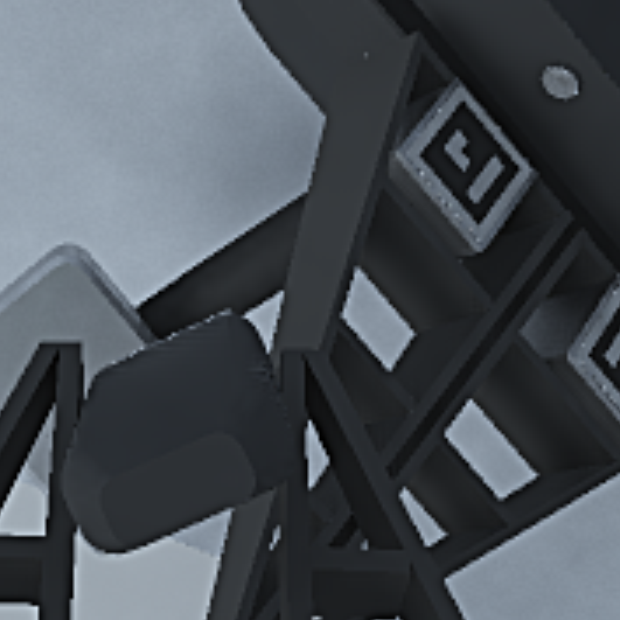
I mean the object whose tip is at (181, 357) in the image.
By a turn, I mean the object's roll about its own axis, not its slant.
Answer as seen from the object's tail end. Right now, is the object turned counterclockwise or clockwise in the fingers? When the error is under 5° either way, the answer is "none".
Counterclockwise

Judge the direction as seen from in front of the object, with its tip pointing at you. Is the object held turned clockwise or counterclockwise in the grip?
Clockwise
